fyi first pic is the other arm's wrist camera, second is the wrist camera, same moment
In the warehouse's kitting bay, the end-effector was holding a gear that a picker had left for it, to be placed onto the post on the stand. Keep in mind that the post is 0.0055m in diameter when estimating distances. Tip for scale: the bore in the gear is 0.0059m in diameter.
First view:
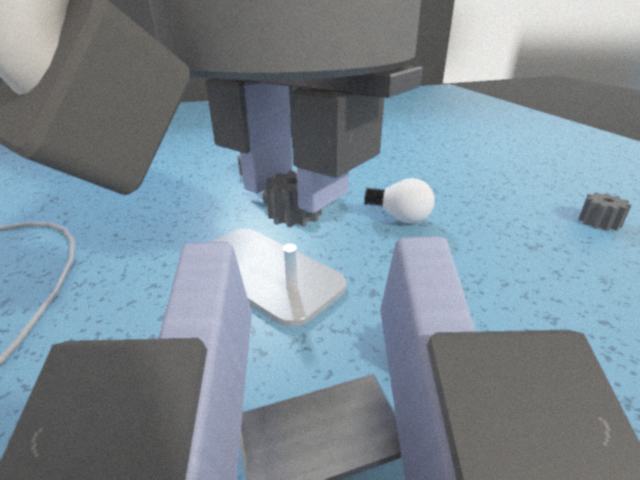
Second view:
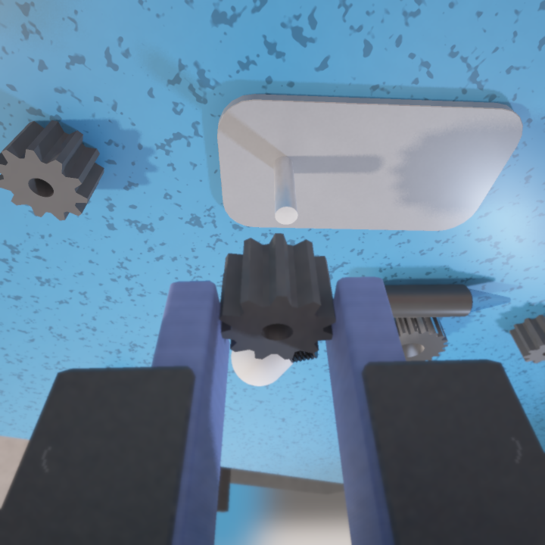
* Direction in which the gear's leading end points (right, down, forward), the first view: [0.03, 0.86, 0.51]
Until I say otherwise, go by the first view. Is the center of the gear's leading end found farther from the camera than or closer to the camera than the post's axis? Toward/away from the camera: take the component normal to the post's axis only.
Closer
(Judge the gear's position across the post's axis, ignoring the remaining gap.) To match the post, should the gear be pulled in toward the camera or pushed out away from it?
Pushed out
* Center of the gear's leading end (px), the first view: x=294, y=214
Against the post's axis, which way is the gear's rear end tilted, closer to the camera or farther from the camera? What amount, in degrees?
0 degrees
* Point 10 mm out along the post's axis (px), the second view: x=288, y=244
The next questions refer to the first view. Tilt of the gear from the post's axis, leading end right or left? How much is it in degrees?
0 degrees
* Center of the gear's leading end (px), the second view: x=275, y=271
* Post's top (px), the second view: x=286, y=215
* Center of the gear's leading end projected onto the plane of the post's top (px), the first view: x=296, y=248
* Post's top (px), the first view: x=289, y=247
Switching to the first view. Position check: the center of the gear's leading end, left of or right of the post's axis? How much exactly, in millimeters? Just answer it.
3.0 mm right
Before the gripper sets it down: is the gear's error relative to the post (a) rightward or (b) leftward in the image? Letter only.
a
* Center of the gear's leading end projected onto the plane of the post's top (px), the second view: x=274, y=219
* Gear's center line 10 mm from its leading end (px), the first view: x=293, y=192
